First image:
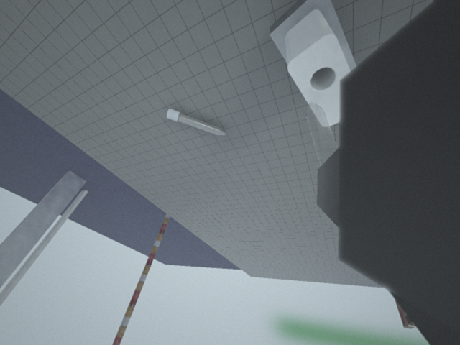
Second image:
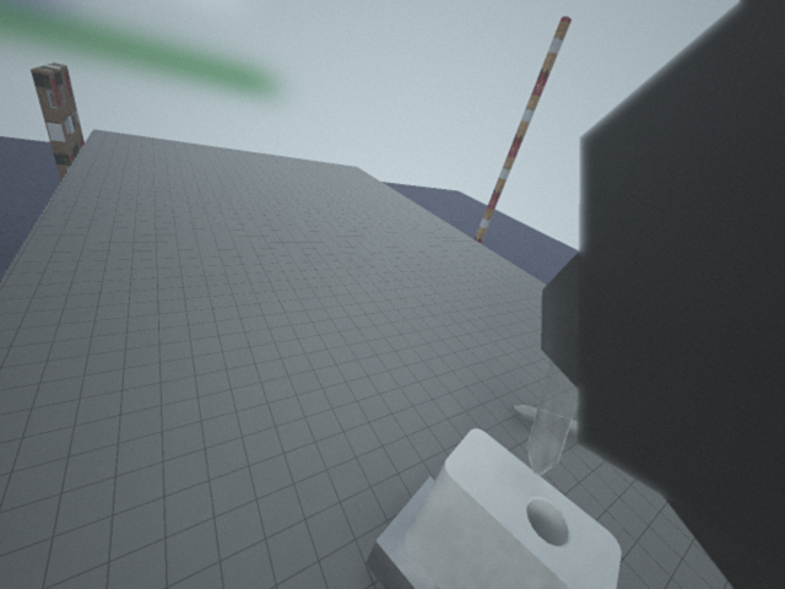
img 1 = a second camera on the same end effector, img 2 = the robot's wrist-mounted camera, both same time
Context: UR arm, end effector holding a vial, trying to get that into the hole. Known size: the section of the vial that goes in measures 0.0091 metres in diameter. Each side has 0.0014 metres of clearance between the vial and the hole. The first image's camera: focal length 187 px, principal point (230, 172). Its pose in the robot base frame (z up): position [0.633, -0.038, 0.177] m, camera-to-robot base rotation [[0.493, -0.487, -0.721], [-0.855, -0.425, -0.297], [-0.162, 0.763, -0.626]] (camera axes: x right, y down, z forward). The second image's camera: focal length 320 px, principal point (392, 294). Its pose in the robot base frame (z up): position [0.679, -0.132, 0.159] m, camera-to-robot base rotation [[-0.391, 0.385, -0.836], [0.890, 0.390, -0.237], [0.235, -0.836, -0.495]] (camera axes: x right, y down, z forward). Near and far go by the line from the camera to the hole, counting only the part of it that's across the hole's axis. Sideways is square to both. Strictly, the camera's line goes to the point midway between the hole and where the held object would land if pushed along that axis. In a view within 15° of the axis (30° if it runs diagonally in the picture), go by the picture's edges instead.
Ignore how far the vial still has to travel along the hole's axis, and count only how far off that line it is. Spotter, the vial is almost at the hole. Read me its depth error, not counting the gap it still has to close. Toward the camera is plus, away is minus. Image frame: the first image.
-9.6 mm
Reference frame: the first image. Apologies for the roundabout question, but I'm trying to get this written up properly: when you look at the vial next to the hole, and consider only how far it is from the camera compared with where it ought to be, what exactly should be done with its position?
Move it closer to the camera
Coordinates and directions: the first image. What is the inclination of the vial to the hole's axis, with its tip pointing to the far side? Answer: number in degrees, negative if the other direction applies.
-13.8
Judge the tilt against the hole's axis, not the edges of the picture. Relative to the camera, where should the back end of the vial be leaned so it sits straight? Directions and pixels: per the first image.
Toward the camera
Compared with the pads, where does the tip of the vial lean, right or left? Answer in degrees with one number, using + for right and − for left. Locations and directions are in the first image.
-1.8
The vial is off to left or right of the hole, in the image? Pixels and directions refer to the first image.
Left
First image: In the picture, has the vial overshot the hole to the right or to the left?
It has overshot to the left.
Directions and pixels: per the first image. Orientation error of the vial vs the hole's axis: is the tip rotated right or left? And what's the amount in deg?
3.4° left
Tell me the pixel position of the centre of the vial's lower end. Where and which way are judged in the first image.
(311, 103)
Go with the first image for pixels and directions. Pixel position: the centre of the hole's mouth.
(322, 79)
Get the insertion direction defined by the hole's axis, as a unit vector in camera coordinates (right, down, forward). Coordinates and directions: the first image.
[0.16, -0.76, 0.63]
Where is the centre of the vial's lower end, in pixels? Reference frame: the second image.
(537, 472)
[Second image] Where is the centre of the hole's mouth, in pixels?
(548, 520)
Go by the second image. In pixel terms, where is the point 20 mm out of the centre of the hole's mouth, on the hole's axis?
(585, 482)
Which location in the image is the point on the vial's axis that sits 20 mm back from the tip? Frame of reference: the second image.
(551, 423)
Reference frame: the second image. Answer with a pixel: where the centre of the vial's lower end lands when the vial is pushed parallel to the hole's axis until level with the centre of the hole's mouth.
(533, 476)
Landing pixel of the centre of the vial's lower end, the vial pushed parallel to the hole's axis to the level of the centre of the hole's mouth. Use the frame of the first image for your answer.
(310, 101)
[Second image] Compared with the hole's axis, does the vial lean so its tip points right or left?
right
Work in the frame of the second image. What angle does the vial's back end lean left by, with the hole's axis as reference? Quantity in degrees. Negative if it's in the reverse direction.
13.8
